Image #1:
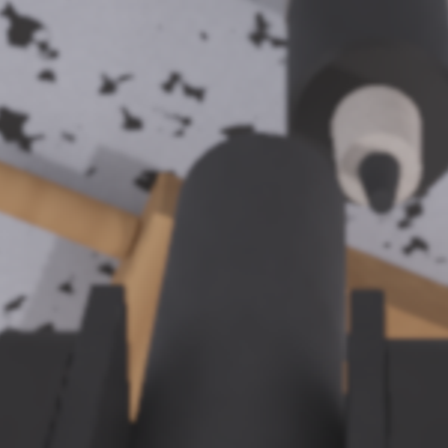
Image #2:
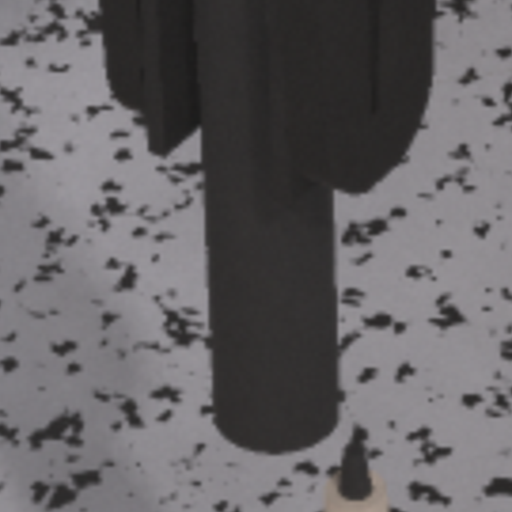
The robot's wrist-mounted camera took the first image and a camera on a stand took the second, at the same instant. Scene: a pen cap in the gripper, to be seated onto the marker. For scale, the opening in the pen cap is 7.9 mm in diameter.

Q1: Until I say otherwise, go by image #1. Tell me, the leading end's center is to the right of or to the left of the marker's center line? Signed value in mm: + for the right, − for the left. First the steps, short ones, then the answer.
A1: Leading end at [262, 211], marker at [381, 202]
Gap along the axis ≈ 0.5 mm
Pushed straight on, it lands at [262, 207]
Its miss has a component of 119.7 px to the left
Scale that way ≈ 14.53 px/mm
Offset = 119.7 / 14.53 = 8.2 mm
So: -8.2
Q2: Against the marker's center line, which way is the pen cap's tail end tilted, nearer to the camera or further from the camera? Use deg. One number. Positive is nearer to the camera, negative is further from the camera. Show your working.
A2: If it were straight, the pen cap would be seen about 27° from end-on
It's seen about 23° from end-on
Its tail end leans 27 - 23 = 4° nearer to the camera, so its leading end points further from the camera
So: +4
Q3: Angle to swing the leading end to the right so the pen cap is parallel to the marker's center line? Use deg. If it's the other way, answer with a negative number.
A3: -1
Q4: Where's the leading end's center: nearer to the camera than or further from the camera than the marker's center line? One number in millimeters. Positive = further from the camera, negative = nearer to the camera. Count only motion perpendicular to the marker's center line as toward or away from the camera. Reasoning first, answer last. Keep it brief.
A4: Image #1: leading end at [262, 211], marker at [381, 202]
Image #2: leading end at [277, 416], marker at [353, 449]
Let g be the gap along the axis, d the offset away from image #1's camera, and s the offset to the right in image #1
s ≈ -8.2 mm
In image #1 it looks -0.1 mm out along the axis: 0.44 g + 0.89 d + 0.06 s = -0.1
In image #2 it looks 3.4 mm out along the axis: 0.74 g - 0.56 d - 0.38 s = 3.4
Solving: g = 0.5 mm, d = 0.2 mm
So: +0.2
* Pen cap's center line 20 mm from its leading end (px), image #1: [248, 342]
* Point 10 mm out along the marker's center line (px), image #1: [386, 271]
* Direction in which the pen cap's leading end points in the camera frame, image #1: [0.02, -0.52, 0.85]
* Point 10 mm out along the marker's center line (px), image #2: [349, 368]
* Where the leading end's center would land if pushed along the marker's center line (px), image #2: [277, 420]
